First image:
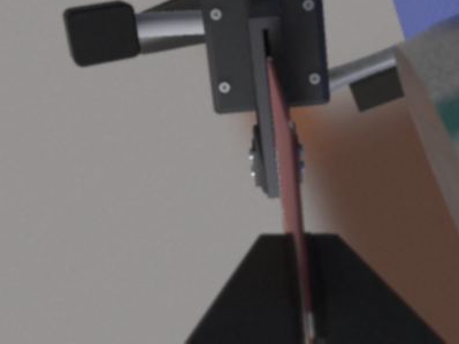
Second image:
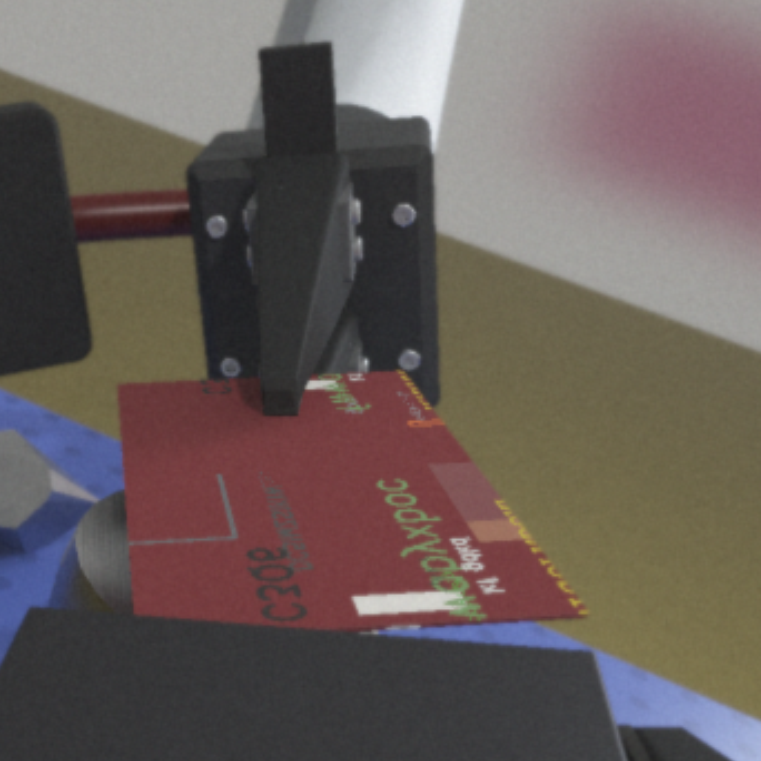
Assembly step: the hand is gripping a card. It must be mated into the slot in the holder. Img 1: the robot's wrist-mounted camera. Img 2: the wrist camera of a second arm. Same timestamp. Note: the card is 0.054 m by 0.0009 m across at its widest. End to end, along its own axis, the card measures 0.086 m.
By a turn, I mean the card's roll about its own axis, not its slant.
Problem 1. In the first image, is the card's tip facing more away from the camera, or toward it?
Away

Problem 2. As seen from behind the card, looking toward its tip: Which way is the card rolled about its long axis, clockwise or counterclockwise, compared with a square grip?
Counterclockwise

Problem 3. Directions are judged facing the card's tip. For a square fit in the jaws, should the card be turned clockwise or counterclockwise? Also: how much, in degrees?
5° counterclockwise

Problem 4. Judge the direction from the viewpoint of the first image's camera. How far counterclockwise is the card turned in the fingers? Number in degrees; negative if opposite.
5
